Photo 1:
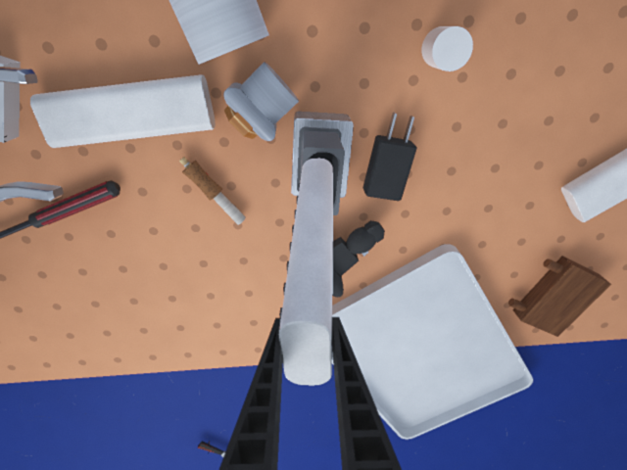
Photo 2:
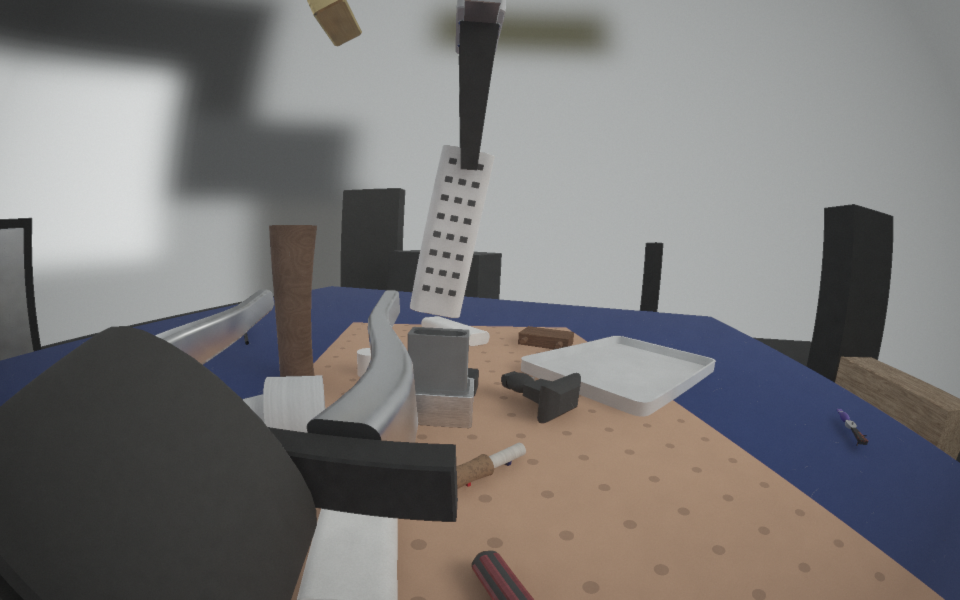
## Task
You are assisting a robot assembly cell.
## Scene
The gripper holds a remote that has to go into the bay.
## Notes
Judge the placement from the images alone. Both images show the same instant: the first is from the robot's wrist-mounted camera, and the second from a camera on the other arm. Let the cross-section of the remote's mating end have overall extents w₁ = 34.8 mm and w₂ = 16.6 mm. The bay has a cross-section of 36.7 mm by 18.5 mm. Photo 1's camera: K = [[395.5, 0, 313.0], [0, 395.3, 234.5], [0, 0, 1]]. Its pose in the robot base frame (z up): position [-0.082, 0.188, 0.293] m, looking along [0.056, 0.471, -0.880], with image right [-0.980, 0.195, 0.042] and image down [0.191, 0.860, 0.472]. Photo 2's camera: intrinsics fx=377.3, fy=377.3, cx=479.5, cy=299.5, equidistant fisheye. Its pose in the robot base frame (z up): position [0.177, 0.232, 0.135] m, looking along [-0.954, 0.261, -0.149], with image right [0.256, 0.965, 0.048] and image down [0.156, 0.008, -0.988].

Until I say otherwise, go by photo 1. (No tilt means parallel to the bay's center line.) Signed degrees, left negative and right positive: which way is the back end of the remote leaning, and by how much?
-6.3°
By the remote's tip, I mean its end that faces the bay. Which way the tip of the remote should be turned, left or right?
It should be turned to the left.
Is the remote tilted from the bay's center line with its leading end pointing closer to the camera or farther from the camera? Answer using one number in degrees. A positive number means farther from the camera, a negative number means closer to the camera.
-8.5
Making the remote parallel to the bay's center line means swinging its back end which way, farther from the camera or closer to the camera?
Closer
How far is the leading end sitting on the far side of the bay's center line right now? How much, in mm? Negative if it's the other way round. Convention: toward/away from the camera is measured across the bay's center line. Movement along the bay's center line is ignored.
-4
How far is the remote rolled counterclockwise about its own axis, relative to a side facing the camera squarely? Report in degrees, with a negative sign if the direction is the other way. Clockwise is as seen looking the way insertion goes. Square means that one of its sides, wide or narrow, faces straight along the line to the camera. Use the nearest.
5.3
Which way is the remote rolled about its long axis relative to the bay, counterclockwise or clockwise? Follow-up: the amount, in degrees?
Counterclockwise, 6.0 degrees
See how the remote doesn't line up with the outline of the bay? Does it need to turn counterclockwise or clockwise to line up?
clockwise
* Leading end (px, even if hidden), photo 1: (318, 186)
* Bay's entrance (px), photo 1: (321, 182)
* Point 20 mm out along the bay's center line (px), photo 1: (324, 195)
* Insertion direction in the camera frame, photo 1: [-0.04, -0.47, 0.88]
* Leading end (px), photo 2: (434, 311)
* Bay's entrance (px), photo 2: (439, 331)
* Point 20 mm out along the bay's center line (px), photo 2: (440, 303)
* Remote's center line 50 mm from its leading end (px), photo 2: (449, 240)
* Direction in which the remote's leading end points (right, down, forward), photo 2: [-0.22, 0.95, 0.22]
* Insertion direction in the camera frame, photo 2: [-0.05, 0.99, 0.15]
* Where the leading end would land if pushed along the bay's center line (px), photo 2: (434, 332)
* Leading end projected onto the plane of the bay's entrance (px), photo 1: (316, 177)
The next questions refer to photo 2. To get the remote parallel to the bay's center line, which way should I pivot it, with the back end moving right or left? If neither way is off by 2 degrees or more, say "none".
Left
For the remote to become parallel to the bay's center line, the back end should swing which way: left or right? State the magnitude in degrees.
Left, 9.2 degrees
